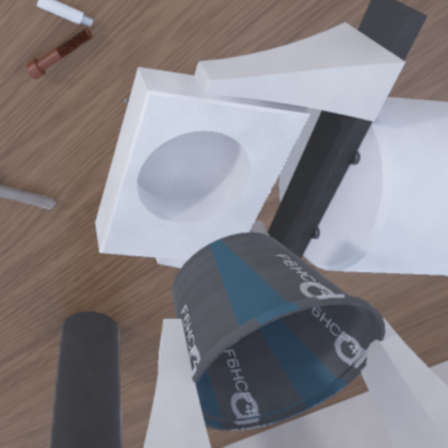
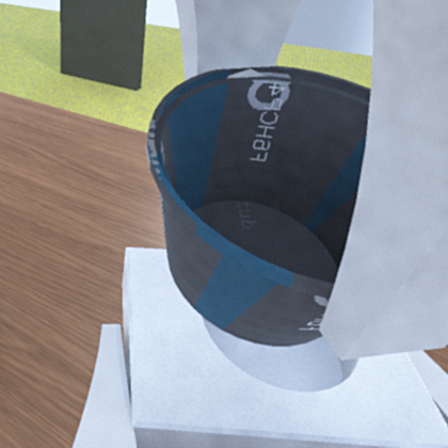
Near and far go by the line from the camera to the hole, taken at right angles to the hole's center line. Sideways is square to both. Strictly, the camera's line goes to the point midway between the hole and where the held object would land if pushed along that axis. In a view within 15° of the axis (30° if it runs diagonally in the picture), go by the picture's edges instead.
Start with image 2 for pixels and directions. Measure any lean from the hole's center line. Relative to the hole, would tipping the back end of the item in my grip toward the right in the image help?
No
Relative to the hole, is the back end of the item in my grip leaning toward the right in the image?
Yes
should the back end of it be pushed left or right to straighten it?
left
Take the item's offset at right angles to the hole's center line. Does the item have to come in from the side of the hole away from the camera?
No
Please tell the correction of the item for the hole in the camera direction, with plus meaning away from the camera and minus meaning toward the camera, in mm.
+13.8 mm
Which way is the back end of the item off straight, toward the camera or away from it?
Toward the camera, by 7°.
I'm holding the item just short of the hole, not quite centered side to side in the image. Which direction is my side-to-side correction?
Rightward.
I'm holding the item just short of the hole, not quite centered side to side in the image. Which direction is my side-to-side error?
Leftward.
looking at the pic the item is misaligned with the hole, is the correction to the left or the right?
to the right
